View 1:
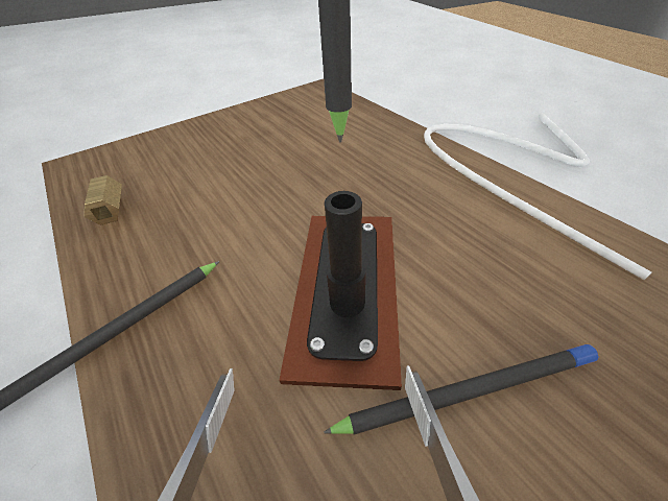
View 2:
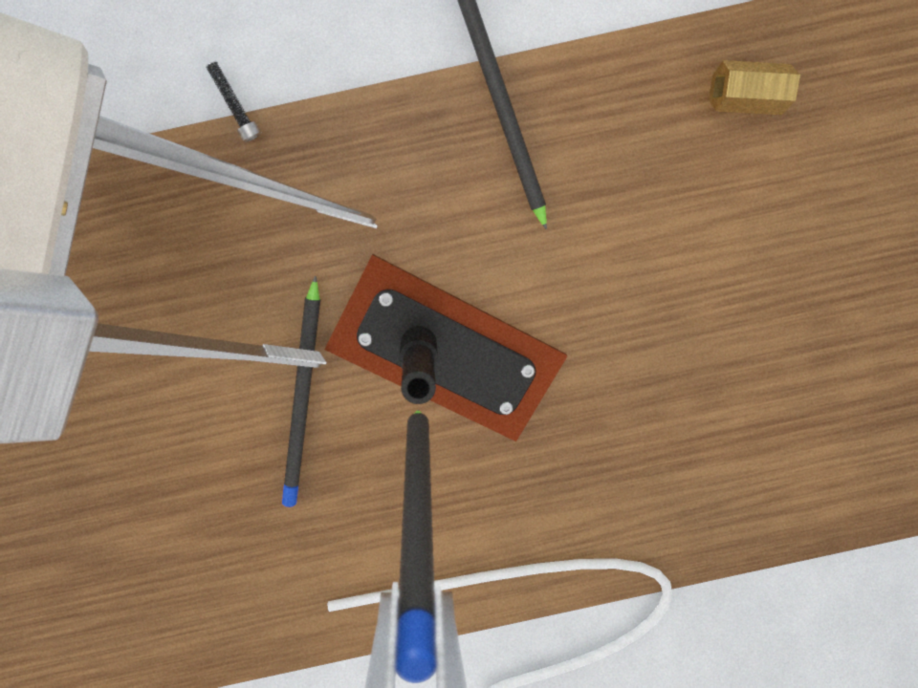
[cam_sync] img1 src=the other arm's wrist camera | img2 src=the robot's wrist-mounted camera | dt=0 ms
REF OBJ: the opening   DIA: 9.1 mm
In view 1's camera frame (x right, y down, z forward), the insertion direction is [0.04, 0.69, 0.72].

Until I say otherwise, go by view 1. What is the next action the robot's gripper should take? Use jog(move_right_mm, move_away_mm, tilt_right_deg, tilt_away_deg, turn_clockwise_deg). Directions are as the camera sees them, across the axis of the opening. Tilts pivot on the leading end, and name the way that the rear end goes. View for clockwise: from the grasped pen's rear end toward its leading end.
jog(0.0, 0.0, 0, 0, 0)
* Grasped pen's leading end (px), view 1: [340, 141]
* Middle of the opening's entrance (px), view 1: [343, 201]
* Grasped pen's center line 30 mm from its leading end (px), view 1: [335, 32]
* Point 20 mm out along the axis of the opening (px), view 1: [340, 153]
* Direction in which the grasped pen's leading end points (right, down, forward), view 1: [0.04, 0.69, 0.72]
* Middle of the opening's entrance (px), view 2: [418, 388]
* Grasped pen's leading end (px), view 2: [418, 410]
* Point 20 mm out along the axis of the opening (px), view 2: [418, 406]
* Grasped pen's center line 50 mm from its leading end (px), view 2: [417, 474]
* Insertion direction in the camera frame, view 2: [-0.06, -0.28, 0.96]
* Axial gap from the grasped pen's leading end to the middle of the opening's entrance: 24.0 mm
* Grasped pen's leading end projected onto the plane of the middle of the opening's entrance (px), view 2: [418, 388]
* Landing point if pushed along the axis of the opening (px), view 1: [343, 201]
